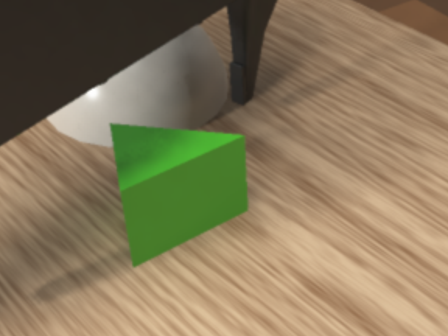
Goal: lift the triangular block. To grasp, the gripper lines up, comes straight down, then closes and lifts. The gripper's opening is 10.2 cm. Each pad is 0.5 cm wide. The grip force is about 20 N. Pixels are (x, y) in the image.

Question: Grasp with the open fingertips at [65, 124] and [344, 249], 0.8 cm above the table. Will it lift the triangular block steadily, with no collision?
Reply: Yes.
